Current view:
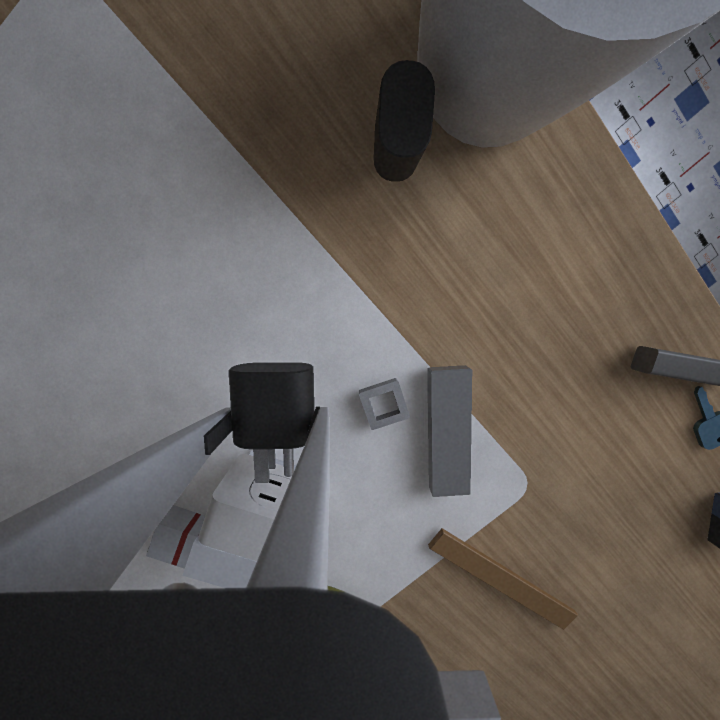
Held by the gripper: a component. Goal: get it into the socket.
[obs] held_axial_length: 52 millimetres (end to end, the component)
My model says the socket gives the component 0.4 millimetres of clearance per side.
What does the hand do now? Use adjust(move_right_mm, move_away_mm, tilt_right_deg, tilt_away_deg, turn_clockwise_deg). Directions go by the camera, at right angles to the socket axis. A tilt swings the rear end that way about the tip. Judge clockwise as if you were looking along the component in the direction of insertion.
adjust(4.8, 1.8, 21, -2, 0)
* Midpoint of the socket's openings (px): (280,492)
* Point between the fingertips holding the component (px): (277,414)
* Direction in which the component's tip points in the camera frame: [0.00, 0.98, 0.17]
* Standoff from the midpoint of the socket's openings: 9.6 mm
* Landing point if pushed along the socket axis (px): (270,492)
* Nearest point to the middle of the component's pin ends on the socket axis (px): (287,476)
